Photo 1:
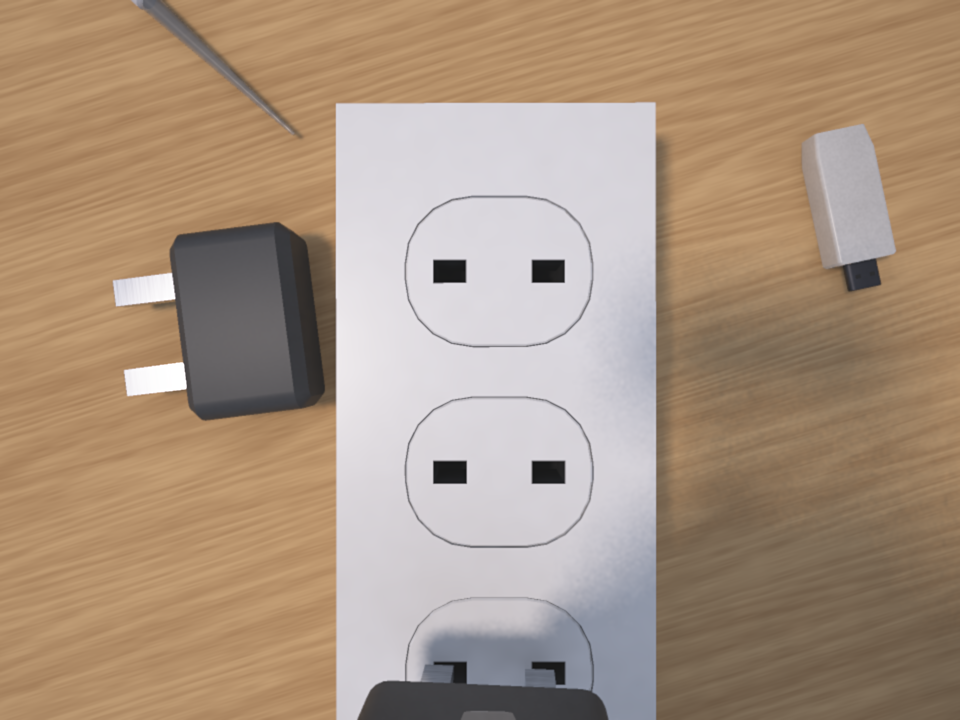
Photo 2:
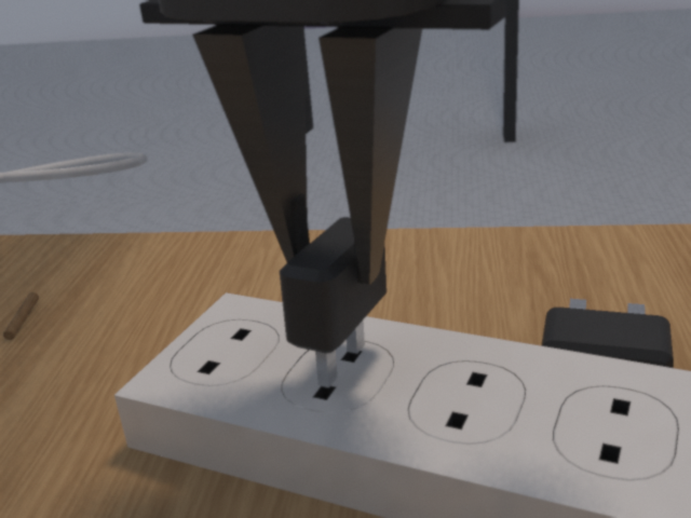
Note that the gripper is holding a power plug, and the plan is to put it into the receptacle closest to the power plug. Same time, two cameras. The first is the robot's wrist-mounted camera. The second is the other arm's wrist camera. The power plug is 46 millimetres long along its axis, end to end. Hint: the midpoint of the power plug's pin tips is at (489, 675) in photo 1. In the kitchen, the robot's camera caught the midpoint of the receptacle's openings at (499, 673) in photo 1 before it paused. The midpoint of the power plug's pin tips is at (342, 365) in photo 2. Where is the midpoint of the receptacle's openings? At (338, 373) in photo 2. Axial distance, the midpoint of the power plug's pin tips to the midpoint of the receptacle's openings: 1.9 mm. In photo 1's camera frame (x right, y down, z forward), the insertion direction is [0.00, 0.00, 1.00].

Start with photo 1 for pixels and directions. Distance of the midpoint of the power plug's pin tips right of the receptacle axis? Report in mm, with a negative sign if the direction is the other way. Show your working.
Leading end at (489, 675), receptacle at (499, 673)
Gap along the axis ≈ 1.9 mm
Pushed straight in, it lands at (489, 670)
Its miss has a component of 10.3 px left
Scale that way ≈ 4.47 px/mm
Offset = 10.3 / 4.47 = 2.3 mm
So: -2.3

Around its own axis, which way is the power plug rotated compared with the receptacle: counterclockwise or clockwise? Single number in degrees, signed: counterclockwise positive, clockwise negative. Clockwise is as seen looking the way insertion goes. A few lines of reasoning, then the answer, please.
Across its leading end, its midline runs from (425, 672) to (553, 677)
Matched to the receptacle, that would run from (425, 673) to (553, 676)
So it's rolled about 1° clockwise
So: -1

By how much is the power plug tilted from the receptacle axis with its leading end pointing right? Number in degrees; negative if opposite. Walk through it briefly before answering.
Leading end at (489, 675)
10 mm back along its center line: (487, 702)
If it were straight, that would be at (489, 702)
The difference has a component of 2.1 px left
At about 4.93 px/mm, that's 2.1 / 4.93 = 0.4 mm
Its rear end leans asin(0.4 / 10) = 2° that way, so its leading end points right
So: 2

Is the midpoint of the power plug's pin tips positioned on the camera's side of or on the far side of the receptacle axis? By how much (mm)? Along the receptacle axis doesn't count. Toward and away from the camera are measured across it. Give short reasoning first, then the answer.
Photo 1: leading end at (489, 675), receptacle at (499, 673)
Photo 2: leading end at (342, 365), receptacle at (338, 373)
Let g be the gap along the axis, d the offset away from photo 1's camera, and s the offset to the right in photo 1
s ≈ -2.3 mm
In photo 1 it looks 0.3 mm out along the axis: 0.48 g + 0.88 d + 0.01 s = 0.3
In photo 2 it looks 2.5 mm out along the axis: 0.81 g + 0.26 d - 0.52 s = 2.5
Solving: g = 1.8 mm, d = -0.6 mm
So: Camera's side, 0.6 mm
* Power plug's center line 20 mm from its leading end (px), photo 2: (338, 313)
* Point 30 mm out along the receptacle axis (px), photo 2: (331, 296)
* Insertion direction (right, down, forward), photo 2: [0.08, 0.89, 0.46]
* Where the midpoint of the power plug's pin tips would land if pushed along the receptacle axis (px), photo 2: (342, 369)

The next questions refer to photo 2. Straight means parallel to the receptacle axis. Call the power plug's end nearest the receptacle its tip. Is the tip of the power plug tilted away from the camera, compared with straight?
No

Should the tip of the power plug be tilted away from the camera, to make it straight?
Yes
